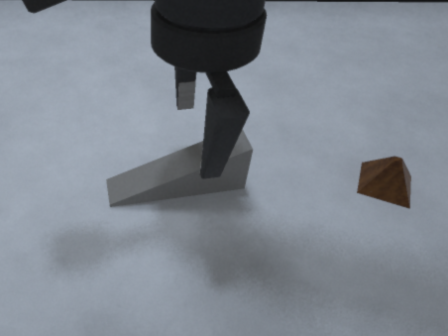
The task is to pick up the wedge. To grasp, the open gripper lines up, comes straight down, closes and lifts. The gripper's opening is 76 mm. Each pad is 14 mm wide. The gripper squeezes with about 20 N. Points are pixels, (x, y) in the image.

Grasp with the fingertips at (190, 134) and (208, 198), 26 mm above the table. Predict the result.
It's held firmly, and lifts cleanly.
